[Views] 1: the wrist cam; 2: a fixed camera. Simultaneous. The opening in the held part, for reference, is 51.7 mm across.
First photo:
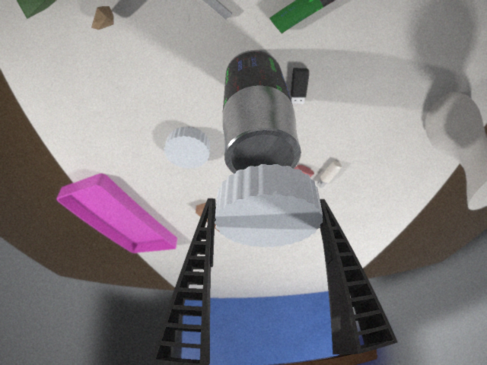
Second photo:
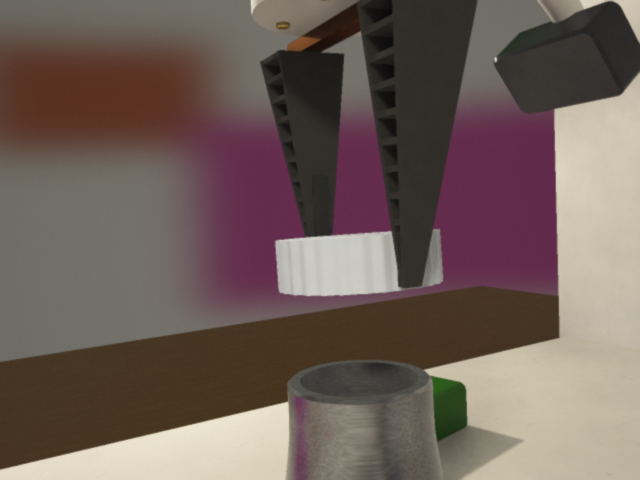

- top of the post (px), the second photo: (359, 378)
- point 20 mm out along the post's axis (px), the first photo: (265, 183)
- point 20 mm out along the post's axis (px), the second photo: (356, 321)
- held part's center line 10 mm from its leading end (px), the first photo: (268, 213)
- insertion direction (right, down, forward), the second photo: [0.05, 1.00, 0.07]
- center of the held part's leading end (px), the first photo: (267, 198)
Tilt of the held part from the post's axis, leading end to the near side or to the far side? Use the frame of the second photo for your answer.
near side
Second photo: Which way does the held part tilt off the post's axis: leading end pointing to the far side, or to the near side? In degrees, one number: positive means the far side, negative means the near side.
-2.7
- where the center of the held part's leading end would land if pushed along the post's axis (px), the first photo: (263, 156)
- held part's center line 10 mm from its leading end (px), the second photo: (358, 256)
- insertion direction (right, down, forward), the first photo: [-0.02, -0.79, 0.62]
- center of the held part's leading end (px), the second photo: (360, 285)
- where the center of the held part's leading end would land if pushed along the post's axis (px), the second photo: (364, 377)
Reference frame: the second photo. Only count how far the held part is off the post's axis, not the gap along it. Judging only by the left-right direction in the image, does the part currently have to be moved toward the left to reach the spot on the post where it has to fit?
Yes
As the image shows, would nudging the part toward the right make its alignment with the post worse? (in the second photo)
Yes
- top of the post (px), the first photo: (263, 158)
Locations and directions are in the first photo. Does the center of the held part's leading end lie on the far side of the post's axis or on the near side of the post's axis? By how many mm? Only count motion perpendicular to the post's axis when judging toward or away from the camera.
near side, 2.0 mm
